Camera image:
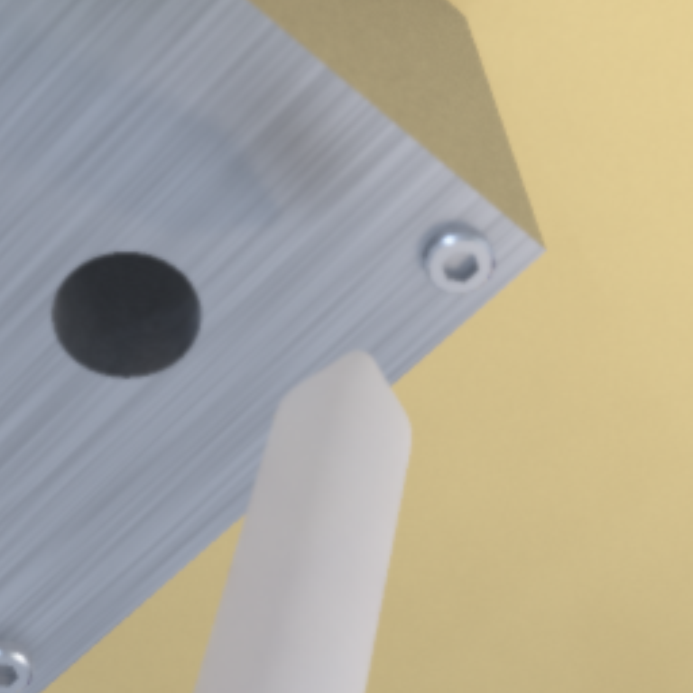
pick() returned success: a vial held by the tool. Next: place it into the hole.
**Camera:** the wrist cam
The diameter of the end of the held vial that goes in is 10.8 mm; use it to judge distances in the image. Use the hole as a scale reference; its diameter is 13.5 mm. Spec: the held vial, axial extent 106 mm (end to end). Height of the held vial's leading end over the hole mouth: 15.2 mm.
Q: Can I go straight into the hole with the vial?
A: Not yet. Swing the vial's back end 13 degrees to the right, pivoting on its tip. Shift the vial 19.5 mm to the left and 3.2 mm away from the viewer. Then slide it straight in.
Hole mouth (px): [126, 316]
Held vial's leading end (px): [358, 364]
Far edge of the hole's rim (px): [133, 378]
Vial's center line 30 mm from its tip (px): [301, 600]
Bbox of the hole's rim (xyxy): [51, 251, 201, 378]
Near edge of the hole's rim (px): [119, 251]
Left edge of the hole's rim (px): [52, 322]
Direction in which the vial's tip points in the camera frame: [0.22, -0.54, 0.81]
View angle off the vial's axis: 34 degrees
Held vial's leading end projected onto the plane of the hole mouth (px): [342, 268]
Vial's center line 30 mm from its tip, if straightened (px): [399, 607]
